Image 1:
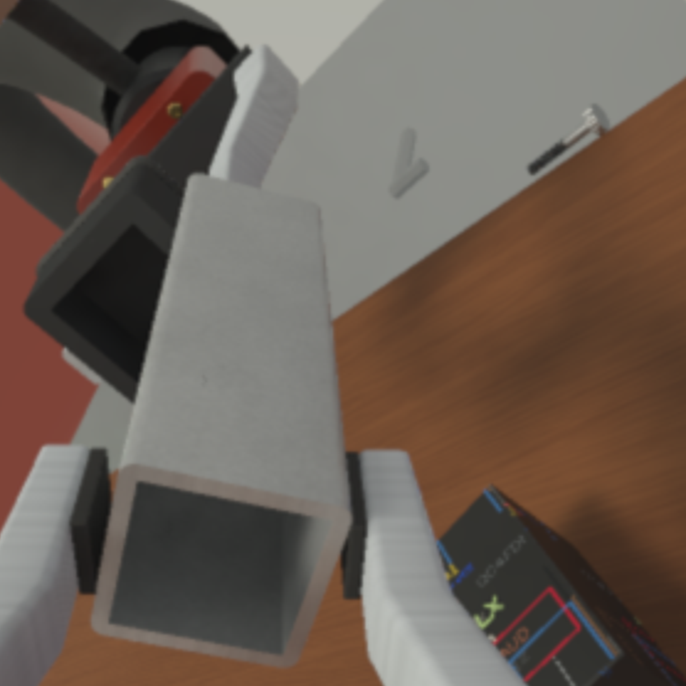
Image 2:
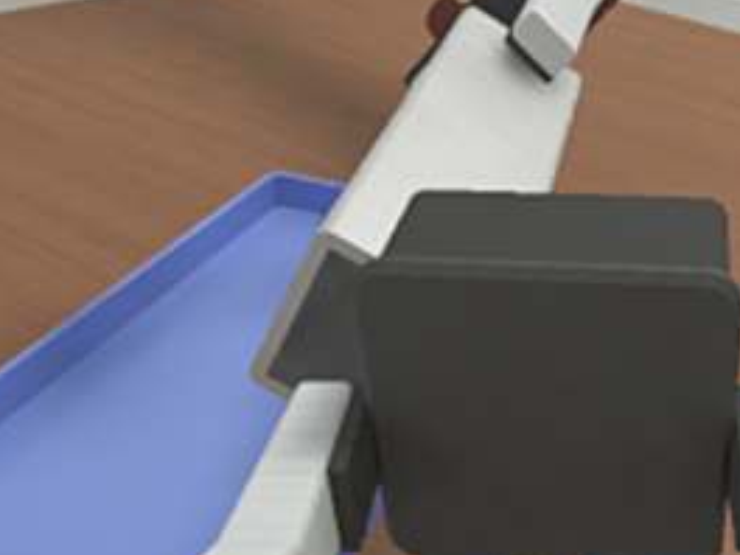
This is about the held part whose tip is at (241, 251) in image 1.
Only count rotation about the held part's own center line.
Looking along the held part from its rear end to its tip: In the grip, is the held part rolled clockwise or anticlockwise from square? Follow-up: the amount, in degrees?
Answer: Clockwise, 13°

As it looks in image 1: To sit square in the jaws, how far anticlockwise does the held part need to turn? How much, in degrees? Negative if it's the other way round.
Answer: 13

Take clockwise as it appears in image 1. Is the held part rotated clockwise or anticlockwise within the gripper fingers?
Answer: Clockwise

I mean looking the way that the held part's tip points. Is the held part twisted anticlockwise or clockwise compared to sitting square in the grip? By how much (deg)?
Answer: Clockwise, 13°
